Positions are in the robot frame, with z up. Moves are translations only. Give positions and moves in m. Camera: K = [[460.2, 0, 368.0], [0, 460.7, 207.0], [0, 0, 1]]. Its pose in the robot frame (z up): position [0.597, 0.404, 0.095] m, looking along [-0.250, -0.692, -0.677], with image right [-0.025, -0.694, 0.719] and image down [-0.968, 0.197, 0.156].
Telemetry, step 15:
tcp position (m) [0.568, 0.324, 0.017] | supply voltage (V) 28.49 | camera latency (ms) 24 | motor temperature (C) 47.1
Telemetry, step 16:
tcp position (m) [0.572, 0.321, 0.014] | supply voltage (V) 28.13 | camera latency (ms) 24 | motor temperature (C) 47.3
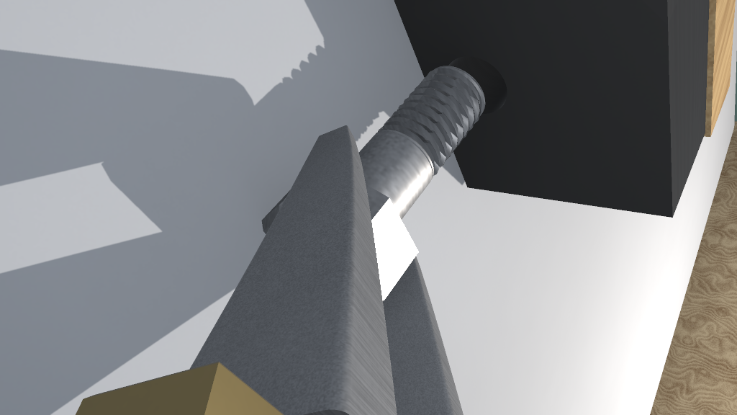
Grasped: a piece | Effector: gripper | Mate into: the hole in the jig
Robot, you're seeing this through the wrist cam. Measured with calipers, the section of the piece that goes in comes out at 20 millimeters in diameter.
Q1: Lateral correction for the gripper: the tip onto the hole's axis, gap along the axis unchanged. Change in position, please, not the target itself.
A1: [-0.002, -0.001, 0.002]
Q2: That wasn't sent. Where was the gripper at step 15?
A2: [0.568, 0.324, 0.017]
